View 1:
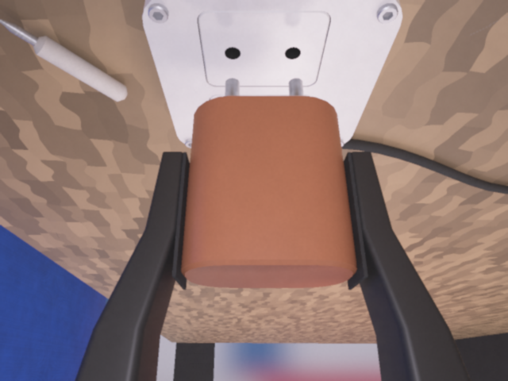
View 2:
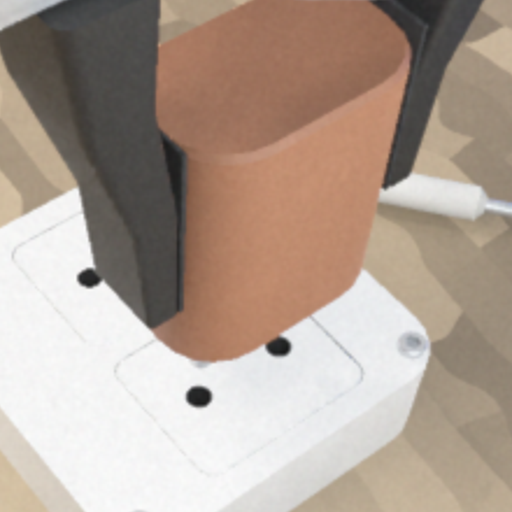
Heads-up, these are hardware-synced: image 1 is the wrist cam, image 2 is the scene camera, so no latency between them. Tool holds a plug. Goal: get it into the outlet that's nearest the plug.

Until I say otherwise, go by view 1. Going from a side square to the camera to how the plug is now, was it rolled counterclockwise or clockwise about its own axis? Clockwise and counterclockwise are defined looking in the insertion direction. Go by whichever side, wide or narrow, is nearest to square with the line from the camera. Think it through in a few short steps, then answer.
Across its tip, its midline runs from [225, 81] to [302, 81]
Square to the camera, that would run from [225, 83] to [302, 80]
So it's rolled about 3° clockwise
=> clockwise

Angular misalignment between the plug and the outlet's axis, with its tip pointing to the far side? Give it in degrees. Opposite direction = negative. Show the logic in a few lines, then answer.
If it were straight, the plug would be seen about 48° from end-on
It's seen about 48° from end-on
Its rear end leans 48 - 48 = 0°
=> 0

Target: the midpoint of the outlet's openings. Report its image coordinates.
[262, 53]

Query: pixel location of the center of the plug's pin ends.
[263, 81]

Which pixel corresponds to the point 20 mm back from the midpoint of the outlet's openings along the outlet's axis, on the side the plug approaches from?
[263, 103]

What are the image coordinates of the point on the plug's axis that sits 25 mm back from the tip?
[265, 152]

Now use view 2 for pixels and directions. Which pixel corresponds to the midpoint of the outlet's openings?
[239, 371]

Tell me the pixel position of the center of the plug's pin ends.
[242, 333]

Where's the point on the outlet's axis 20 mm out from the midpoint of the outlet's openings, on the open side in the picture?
[246, 303]

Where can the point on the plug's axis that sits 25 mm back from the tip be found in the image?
[252, 237]

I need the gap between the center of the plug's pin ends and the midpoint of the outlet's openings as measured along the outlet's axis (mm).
11.8 mm

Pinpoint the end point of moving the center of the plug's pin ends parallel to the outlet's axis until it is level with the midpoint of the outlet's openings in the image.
[238, 372]

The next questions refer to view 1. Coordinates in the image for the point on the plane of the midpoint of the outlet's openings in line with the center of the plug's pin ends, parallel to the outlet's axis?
[263, 53]

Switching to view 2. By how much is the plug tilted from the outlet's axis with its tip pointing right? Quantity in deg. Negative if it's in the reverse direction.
0
